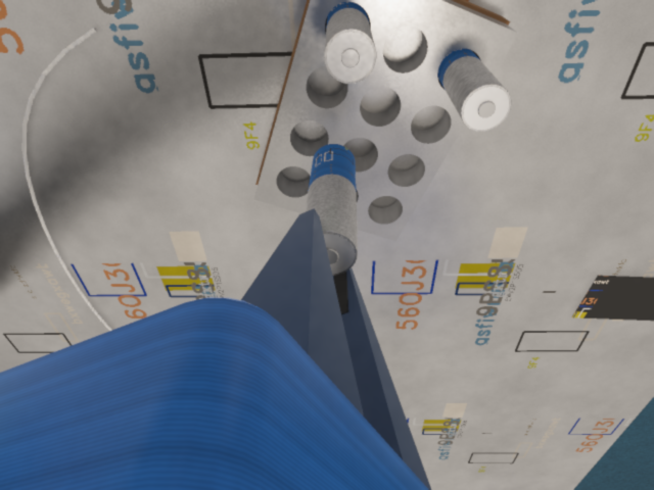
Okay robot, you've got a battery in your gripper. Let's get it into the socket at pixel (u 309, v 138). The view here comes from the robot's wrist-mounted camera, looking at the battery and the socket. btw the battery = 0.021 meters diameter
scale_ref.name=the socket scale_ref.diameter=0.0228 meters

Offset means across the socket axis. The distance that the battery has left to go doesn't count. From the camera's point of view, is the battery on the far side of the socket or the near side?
The near side

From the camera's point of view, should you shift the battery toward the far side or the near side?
The far side

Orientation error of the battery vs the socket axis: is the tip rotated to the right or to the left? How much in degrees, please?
1° right

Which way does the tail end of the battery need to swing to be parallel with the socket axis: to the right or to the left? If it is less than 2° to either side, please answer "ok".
ok

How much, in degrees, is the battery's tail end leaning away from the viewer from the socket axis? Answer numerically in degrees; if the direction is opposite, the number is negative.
-1
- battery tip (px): (333, 163)
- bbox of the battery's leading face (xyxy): [312, 143, 355, 182]
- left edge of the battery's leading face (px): (312, 161)
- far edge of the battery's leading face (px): (332, 181)
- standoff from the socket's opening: 44.4 mm
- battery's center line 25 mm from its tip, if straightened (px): (333, 190)
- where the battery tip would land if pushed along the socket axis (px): (334, 125)
